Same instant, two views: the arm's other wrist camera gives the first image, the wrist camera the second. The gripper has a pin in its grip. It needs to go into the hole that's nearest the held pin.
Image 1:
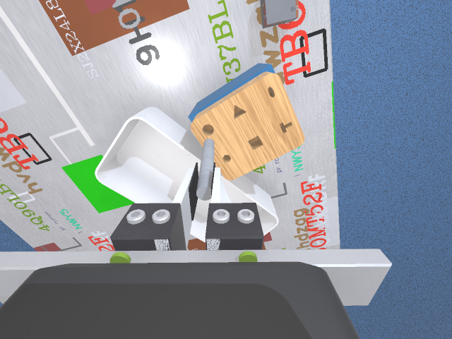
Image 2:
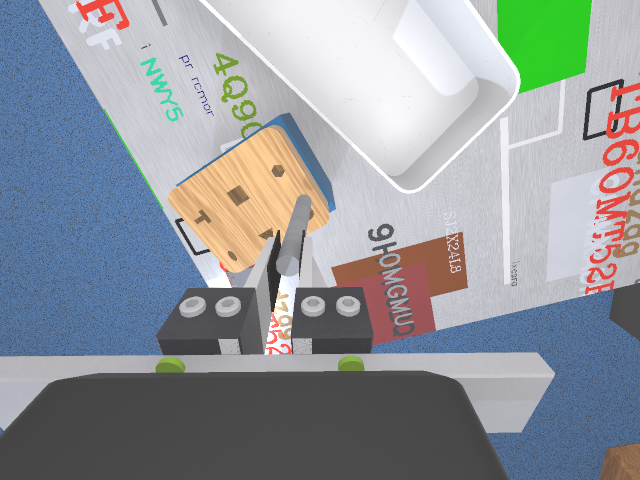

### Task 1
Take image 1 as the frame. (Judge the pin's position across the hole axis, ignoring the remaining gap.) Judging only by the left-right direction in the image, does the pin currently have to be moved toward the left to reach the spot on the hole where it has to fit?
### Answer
Yes
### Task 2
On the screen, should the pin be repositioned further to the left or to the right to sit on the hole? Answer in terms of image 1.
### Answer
It should be repositioned further to the left.
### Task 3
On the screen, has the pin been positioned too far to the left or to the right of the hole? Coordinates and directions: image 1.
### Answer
It has been positioned too far to the right.
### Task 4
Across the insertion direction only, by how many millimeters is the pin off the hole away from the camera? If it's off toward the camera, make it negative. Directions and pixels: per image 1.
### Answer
+10 mm
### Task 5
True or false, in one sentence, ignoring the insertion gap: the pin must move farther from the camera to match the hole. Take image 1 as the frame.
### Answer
False, it must not move farther from the camera.
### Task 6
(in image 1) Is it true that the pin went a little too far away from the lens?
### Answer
Yes
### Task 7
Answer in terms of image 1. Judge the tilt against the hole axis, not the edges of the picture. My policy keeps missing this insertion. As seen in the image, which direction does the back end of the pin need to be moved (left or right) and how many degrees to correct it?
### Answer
Left, 2 degrees
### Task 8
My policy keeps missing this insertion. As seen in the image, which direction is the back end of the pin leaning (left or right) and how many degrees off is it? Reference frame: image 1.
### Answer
Right, 2 degrees
